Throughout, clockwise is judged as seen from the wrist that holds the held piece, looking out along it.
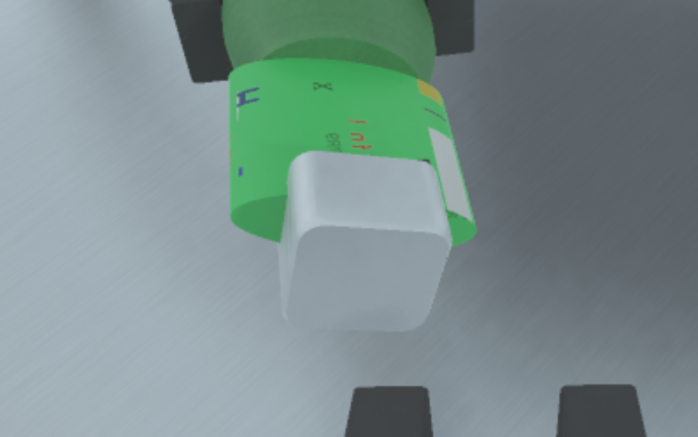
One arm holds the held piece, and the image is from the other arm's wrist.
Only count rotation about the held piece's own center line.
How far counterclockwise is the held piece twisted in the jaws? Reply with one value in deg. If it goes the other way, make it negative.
16
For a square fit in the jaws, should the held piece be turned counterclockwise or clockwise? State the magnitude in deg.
clockwise, 16°
